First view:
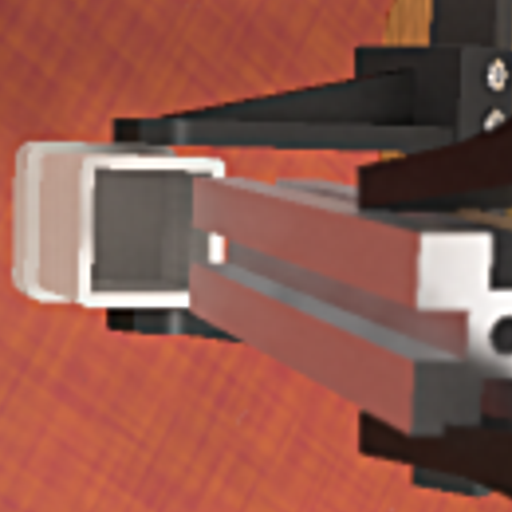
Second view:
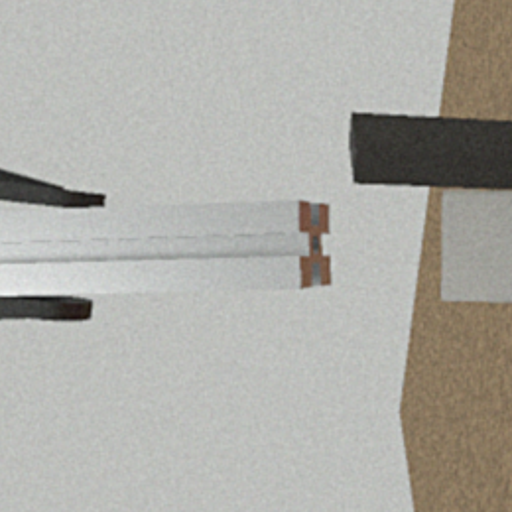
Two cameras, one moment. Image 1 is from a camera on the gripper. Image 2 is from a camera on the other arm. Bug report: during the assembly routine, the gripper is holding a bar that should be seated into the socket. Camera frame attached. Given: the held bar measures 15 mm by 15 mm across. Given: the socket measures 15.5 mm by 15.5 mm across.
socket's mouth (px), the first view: [152, 232]
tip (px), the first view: [255, 244]
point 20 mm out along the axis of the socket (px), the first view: [206, 242]
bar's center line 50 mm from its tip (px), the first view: [430, 307]
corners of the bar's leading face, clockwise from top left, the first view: [193, 176], [322, 179], [315, 311], [188, 310]
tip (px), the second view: [315, 244]
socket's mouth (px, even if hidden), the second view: [449, 245]
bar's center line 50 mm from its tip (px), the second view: [63, 252]
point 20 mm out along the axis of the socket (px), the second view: [340, 244]
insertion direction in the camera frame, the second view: [0.99, 0.01, -0.13]
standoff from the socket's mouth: 23.1 mm
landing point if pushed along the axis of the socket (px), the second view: [445, 245]
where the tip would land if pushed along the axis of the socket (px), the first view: [189, 232]
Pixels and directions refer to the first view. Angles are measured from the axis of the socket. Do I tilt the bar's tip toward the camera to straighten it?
Yes.
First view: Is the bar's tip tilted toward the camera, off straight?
No.
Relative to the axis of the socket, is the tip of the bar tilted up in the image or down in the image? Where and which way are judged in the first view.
up
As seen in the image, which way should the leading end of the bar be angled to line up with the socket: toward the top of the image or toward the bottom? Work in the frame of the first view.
bottom
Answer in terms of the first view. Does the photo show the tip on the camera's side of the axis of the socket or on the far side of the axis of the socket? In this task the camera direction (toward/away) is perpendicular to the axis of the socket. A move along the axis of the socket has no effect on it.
far side
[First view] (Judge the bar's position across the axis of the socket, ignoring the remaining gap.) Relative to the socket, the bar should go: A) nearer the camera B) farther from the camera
A
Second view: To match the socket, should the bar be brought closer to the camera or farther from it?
Farther
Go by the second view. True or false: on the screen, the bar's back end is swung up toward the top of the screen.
False
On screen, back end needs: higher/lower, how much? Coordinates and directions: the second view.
Higher, 2°
